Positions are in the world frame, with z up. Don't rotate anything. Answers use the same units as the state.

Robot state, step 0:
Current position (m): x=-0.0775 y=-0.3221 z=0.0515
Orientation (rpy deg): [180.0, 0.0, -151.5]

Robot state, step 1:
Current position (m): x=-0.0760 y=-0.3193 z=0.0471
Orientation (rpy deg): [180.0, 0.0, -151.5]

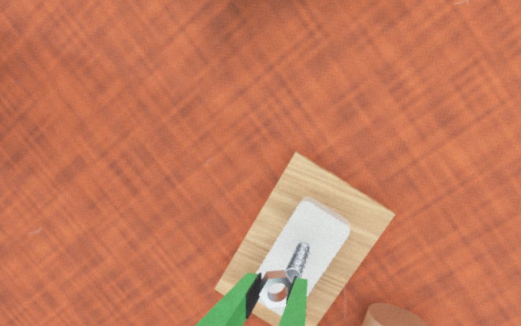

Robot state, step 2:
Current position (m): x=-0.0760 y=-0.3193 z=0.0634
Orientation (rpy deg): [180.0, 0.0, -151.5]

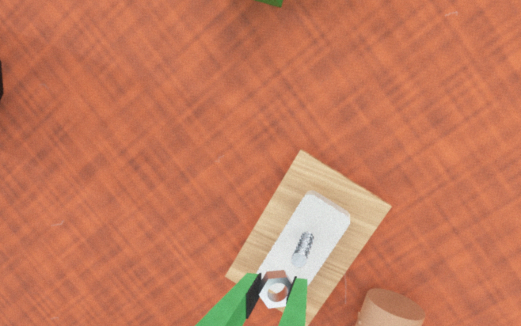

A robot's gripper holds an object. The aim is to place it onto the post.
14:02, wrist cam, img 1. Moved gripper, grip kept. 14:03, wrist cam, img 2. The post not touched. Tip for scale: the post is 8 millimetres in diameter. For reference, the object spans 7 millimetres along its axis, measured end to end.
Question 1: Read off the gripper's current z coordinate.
0.0634 m
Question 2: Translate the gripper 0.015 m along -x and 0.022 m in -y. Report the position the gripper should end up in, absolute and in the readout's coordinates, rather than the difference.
x=-0.0910 y=-0.3413 z=0.0634
